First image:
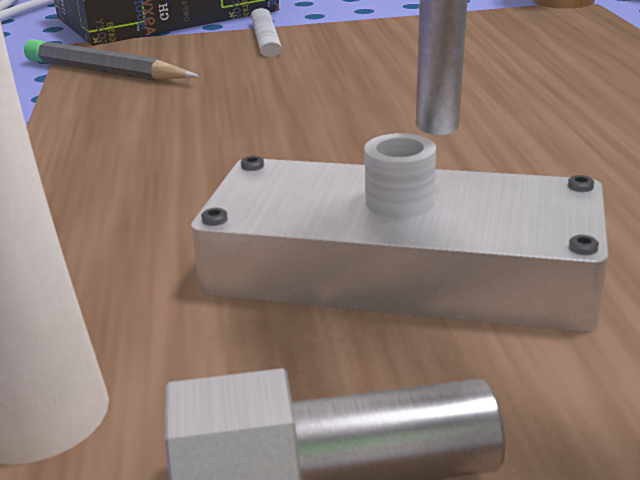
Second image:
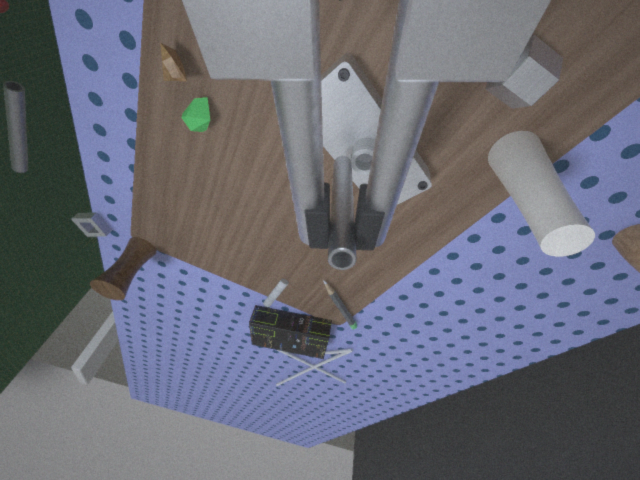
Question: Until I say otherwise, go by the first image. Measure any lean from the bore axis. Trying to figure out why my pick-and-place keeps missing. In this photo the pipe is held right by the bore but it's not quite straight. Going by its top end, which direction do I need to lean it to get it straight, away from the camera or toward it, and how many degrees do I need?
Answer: Away from the camera, 9.1°

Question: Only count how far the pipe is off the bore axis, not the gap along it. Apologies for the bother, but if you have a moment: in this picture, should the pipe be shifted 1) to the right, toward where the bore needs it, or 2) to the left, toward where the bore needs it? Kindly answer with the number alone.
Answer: 2

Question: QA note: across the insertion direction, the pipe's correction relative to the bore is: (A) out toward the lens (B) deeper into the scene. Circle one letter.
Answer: A

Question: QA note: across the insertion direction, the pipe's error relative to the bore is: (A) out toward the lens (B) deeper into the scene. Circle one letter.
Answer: B

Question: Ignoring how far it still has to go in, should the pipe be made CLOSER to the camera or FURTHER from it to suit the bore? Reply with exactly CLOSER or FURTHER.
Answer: CLOSER
